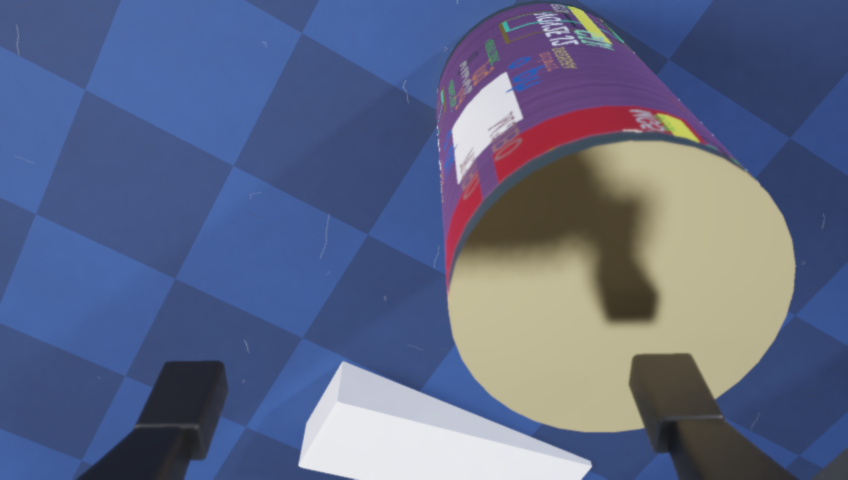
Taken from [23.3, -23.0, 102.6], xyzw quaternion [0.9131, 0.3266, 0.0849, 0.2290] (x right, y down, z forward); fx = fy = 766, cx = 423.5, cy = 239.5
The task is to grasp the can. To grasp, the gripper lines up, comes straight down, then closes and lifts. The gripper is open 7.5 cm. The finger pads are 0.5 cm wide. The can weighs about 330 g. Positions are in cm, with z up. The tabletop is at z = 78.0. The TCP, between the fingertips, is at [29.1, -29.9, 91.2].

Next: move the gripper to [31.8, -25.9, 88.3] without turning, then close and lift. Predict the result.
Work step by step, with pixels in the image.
Open fingertips: [469, 242] and [823, 236]
Their height above the table: 10.3 cm
Way in: a finger hits the can at [470, 302].
Answer: A finger hits the can on the way in.
